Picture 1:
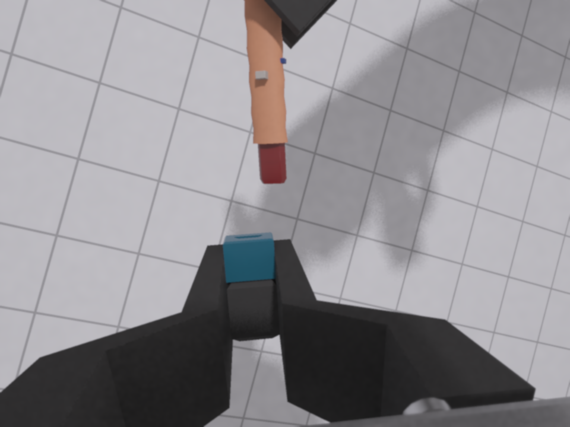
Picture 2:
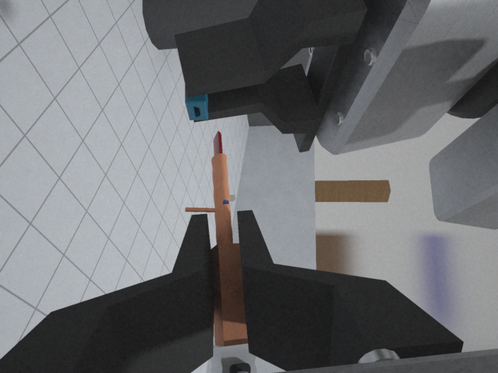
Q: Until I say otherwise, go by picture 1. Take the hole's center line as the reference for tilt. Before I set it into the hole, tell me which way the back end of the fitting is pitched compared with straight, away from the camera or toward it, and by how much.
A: Toward the camera by 2°
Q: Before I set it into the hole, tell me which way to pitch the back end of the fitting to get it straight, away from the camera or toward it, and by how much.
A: Away from the camera by 2°
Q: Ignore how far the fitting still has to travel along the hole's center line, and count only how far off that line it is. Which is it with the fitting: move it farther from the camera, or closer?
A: Move it farther from the camera, 6.8 mm.
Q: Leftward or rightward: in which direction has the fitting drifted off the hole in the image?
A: Rightward
